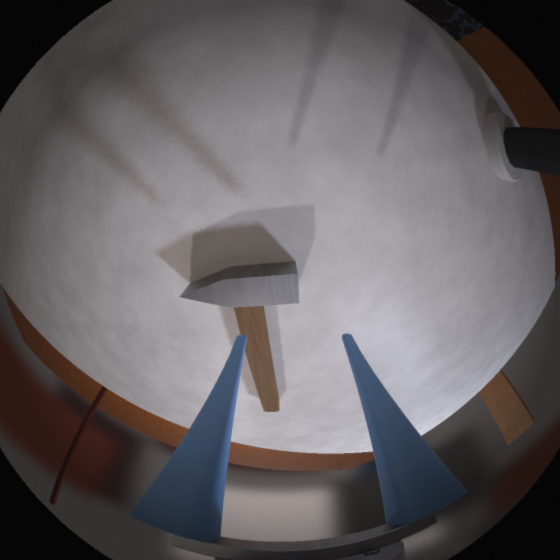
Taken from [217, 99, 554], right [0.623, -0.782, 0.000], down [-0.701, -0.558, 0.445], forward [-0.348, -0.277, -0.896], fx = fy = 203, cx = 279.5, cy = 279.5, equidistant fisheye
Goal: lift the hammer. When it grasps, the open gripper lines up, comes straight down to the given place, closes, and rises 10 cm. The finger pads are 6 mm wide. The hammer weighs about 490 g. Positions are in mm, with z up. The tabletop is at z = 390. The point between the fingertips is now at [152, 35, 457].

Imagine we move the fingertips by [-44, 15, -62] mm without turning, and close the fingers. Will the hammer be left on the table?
No

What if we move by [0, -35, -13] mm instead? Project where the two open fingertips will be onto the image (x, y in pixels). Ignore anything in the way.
[287, 346] and [364, 343]

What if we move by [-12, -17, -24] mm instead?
[259, 335] and [337, 334]
